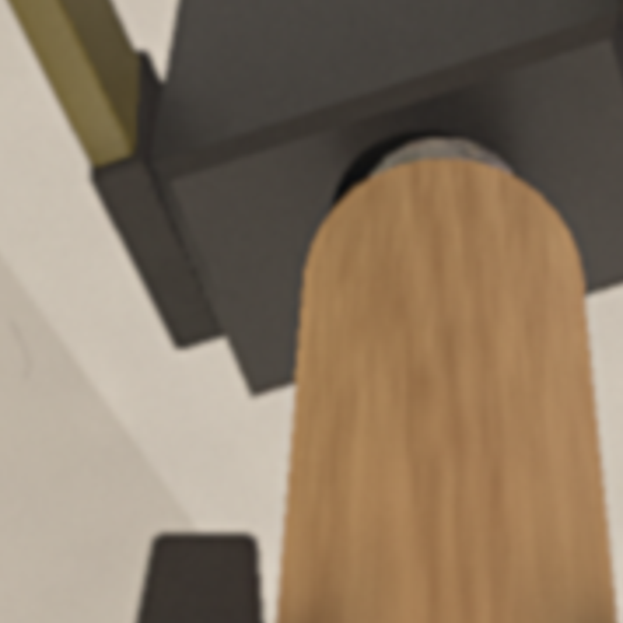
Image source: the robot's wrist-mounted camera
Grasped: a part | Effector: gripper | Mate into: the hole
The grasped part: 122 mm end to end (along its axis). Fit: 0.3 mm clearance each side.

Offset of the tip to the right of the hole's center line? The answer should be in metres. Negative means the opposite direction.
0.0019

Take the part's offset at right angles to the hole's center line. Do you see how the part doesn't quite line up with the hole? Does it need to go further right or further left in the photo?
It needs to go further left.

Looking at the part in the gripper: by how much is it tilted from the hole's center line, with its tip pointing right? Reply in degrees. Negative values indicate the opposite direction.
1

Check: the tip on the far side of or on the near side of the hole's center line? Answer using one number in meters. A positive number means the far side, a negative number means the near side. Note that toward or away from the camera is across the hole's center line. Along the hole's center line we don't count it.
-0.0001

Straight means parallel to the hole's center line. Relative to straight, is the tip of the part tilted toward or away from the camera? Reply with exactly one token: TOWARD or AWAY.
AWAY

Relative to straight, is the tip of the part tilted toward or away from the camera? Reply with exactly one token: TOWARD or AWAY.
AWAY

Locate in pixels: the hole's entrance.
(422, 217)

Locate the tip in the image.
(442, 221)

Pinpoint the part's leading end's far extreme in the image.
(448, 297)

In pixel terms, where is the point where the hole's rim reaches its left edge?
(331, 224)

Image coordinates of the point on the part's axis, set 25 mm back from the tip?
(443, 313)

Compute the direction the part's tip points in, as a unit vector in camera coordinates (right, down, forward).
[0.00, -0.49, 0.87]

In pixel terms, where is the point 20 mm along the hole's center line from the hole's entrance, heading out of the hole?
(428, 321)

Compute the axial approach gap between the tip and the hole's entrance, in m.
0.0012 m

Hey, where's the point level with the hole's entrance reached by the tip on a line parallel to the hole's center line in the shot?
(442, 215)
